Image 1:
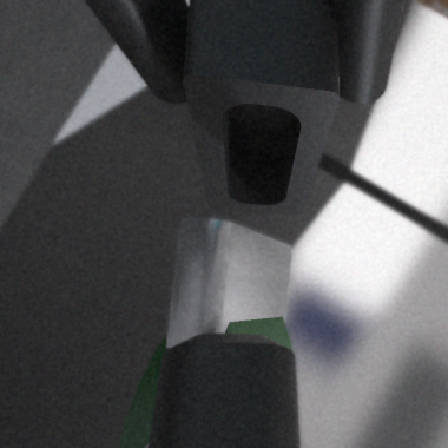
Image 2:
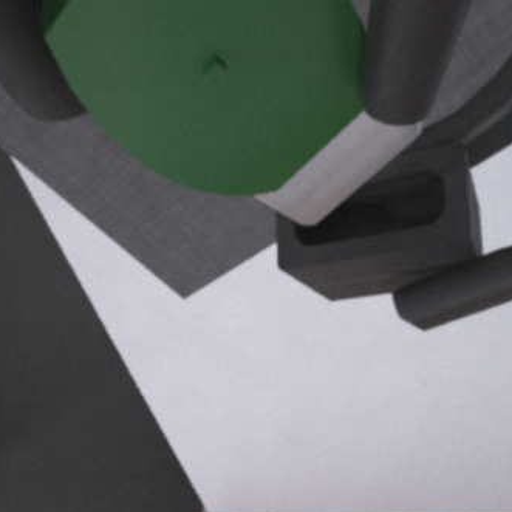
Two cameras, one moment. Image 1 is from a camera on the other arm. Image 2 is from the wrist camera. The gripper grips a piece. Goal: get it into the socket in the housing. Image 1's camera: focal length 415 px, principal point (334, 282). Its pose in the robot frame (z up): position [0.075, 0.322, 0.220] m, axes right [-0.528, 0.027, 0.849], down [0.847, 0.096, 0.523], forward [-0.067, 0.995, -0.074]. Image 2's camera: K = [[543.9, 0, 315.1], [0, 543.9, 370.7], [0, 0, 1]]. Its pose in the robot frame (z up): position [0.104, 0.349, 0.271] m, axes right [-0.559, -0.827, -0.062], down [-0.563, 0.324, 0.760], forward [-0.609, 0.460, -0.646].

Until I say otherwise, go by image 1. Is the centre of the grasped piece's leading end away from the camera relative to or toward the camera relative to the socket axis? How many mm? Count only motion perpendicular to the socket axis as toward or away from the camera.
toward, 1.9 mm
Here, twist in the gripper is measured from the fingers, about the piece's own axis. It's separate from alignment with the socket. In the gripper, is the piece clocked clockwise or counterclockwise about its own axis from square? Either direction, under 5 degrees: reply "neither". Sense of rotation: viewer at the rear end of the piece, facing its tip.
counterclockwise
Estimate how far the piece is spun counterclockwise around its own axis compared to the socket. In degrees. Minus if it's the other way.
24
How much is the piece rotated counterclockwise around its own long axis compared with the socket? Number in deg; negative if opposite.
24
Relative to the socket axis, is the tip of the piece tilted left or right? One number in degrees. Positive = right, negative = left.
4
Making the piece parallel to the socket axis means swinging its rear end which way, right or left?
right
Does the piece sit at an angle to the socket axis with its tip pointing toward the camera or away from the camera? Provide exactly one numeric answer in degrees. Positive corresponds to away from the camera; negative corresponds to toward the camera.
-14
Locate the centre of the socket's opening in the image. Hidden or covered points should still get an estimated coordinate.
(259, 165)
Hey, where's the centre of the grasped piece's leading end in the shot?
(246, 234)
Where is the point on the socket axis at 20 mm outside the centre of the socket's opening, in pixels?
(255, 323)
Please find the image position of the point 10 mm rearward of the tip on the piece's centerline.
(237, 321)
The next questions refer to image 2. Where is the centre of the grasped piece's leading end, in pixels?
(356, 169)
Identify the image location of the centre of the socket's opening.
(365, 209)
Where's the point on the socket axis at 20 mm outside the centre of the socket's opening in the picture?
(315, 145)
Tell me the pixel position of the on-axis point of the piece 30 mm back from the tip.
(176, 17)
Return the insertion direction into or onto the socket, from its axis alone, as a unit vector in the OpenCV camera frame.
[0.37, 0.10, 0.92]
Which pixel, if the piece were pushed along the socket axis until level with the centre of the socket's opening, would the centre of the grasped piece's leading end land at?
(377, 198)
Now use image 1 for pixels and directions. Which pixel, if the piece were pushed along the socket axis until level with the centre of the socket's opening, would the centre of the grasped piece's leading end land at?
(248, 156)
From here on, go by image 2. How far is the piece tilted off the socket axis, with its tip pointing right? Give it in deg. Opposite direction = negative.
14
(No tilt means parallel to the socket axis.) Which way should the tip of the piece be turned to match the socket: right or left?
Left
